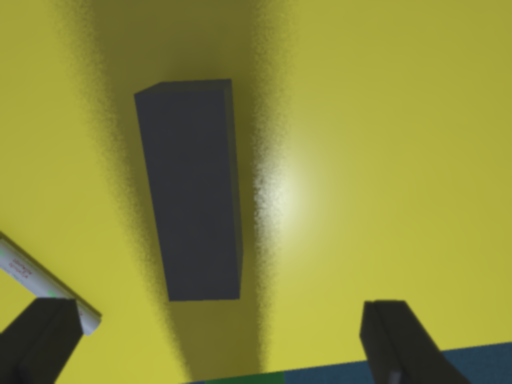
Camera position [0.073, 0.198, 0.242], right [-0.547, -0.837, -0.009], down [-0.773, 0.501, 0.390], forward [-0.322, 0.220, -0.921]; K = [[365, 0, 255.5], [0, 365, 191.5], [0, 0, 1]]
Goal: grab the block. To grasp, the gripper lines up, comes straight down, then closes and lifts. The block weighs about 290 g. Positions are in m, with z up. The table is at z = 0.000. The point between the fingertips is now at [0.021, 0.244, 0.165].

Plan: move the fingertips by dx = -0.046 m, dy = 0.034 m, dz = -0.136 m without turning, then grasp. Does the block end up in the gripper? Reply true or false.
false

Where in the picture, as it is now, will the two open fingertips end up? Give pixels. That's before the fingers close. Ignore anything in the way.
[183, 240] and [294, 241]

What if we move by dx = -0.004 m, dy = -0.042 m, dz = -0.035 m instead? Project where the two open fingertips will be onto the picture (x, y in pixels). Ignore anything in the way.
[228, 197] and [451, 199]

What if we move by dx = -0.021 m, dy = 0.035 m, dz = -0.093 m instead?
[138, 248] and [276, 249]

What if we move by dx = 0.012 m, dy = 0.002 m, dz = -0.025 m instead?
[85, 239] and [317, 241]

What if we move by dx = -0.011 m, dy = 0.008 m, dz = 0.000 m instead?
[87, 354] and [352, 356]

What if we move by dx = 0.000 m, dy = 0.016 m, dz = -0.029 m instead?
[83, 278] and [297, 279]

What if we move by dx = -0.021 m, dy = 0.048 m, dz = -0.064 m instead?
[99, 293] and [255, 294]

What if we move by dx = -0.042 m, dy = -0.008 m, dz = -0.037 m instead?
[212, 311] and [403, 313]
